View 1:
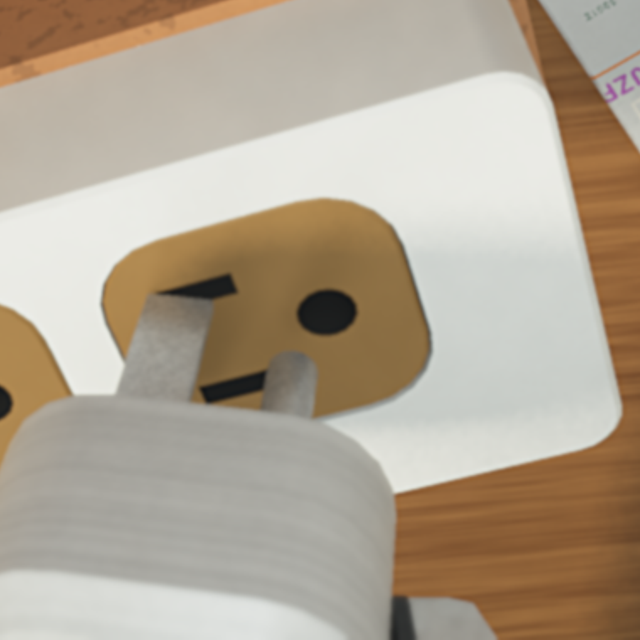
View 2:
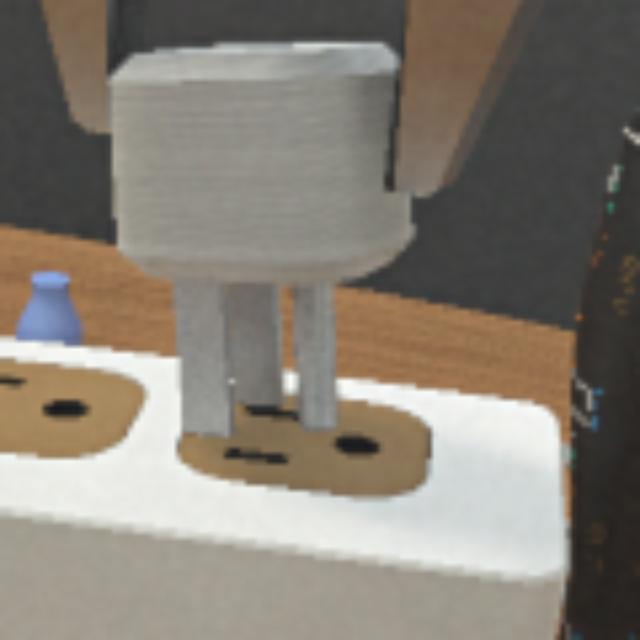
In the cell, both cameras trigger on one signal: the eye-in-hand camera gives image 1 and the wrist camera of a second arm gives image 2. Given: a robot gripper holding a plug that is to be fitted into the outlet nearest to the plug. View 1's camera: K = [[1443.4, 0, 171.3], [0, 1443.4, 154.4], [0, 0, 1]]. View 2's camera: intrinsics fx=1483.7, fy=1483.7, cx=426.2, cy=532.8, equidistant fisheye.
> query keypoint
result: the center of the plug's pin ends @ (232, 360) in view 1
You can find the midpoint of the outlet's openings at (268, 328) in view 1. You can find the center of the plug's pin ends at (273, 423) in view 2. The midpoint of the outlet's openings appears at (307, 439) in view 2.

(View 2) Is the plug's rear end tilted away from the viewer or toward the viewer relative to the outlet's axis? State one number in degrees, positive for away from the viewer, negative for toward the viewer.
8
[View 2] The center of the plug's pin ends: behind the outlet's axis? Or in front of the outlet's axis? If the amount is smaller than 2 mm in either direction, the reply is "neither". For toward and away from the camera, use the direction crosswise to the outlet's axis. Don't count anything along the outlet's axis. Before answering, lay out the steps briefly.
View 2: tip at (273, 423), outlet at (307, 439)
View 1: tip at (232, 360), outlet at (268, 328)
Let g be the gap along the axis, d the offset away from view 2's camera, and s the offset to the right in view 2
s ≈ -4.2 mm
In view 2 it looks 1.4 mm out along the axis: 0.91 g + 0.42 d + 0.01 s = 1.4
In view 1 it looks 2.9 mm out along the axis: 0.65 g - 0.72 d - 0.24 s = 2.9
Solving: g = 2.0 mm, d = -0.8 mm
Answer: neither
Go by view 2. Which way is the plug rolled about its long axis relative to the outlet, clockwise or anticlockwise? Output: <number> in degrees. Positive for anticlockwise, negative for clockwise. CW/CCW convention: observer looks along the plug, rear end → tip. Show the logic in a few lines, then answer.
Across its tip, its midline runs from (213, 418) to (336, 429)
Matched to the outlet, that would run from (205, 424) to (342, 423)
So it's rolled about 19° clockwise
Answer: -19
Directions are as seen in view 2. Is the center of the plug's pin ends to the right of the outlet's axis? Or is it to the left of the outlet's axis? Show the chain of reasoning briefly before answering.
Tip at (273, 423), outlet at (307, 439)
Gap along the axis ≈ 2.0 mm
Pushed straight in, it lands at (272, 439)
Its miss has a component of 35.1 px to the left
Scale that way ≈ 8.4 px/mm
Offset = 35.1 / 8.4 = 4.2 mm
Answer: left
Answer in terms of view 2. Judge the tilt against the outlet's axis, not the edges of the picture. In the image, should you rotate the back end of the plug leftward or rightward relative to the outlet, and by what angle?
Rightward, 7°
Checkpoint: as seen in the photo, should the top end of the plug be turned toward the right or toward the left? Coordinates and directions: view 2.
right
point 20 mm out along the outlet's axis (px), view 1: (281, 480)
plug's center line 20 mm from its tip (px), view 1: (200, 504)
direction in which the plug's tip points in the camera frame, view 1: [0.17, -0.48, 0.86]
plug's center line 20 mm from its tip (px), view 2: (265, 257)
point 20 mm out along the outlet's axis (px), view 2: (322, 280)
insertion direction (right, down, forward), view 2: [-0.12, 0.87, 0.47]
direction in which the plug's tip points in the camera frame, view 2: [0.02, 0.93, 0.36]
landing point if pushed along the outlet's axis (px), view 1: (231, 347)
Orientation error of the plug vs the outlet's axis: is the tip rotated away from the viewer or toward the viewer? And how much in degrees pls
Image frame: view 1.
5° away
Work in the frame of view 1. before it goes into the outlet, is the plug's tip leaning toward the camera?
no
